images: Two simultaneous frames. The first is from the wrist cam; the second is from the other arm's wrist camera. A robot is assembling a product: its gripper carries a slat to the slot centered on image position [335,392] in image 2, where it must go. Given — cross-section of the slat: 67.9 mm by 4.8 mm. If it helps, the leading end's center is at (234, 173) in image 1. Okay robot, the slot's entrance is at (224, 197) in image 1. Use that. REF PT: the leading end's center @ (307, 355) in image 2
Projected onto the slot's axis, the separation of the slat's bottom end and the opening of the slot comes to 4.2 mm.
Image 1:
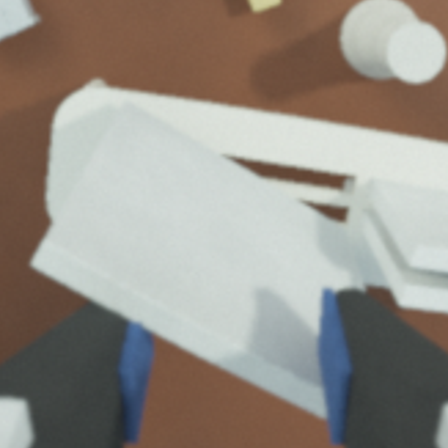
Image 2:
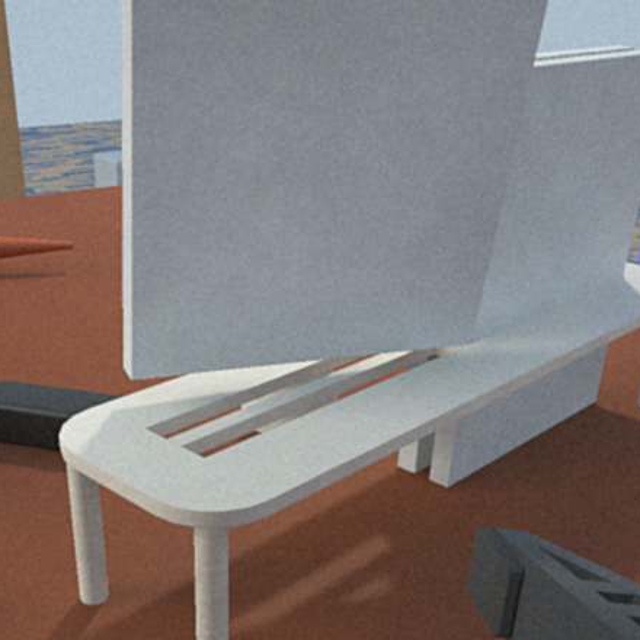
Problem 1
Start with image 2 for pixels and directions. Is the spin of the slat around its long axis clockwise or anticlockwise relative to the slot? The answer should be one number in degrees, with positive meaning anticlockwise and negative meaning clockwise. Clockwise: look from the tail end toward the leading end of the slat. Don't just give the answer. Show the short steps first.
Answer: Across its leading end, its midline runs from (127, 374) to (464, 339)
Matched to the slot, that would run from (165, 408) to (418, 314)
So it's rolled about 23° clockwise
Answer: -23
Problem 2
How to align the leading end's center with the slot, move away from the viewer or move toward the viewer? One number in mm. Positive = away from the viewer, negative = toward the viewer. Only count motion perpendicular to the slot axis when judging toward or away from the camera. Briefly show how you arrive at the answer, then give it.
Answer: Image 2: leading end at (307, 355), slot at (335, 392)
Image 1: leading end at (234, 173), slot at (224, 197)
Let g be the gap along the axis, d the offset away from image 2's camera, and s the offset to the right in image 2
s ≈ -5.4 mm
In image 2 it looks 6.3 mm out along the axis: 0.92 g + 0.4 d + 0.01 s = 6.3
In image 1 it looks 2.4 mm across the axis (right is positive): 0.84 d + 0.54 s = 2.4
Solving: g = 4.2 mm, d = 6.3 mm
Answer: -6.3
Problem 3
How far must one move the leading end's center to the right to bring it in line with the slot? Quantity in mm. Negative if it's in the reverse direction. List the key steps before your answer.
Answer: Leading end at (307, 355), slot at (335, 392)
Gap along the axis ≈ 4.2 mm
Pushed straight in, it lands at (306, 377)
Its miss has a component of 29.6 px to the left
Scale that way ≈ 5.48 px/mm
Offset = 29.6 / 5.48 = 5.4 mm
Answer: +5.4
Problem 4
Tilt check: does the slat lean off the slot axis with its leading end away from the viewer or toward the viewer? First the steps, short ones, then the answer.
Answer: If it were straight, the slat would be seen about 69° from end-on
It's seen about 66° from end-on
Its tail end leans 69 - 66 = 3° toward the viewer, so its leading end points away from the viewer
Answer: Away
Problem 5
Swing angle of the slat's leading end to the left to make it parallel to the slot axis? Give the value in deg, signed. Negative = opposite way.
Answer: -4
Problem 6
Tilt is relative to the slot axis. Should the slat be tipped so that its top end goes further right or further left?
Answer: left
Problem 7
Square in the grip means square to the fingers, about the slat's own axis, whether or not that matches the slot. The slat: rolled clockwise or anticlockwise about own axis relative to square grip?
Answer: Clockwise
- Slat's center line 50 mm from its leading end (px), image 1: (233, 260)
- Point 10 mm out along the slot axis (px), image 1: (224, 209)
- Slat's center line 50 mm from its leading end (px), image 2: (343, 54)
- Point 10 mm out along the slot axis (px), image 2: (338, 338)
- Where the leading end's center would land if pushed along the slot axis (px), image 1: (234, 169)
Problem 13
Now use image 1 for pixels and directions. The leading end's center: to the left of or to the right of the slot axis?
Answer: Right
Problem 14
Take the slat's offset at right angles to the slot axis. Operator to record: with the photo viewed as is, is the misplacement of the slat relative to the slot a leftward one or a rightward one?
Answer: Rightward
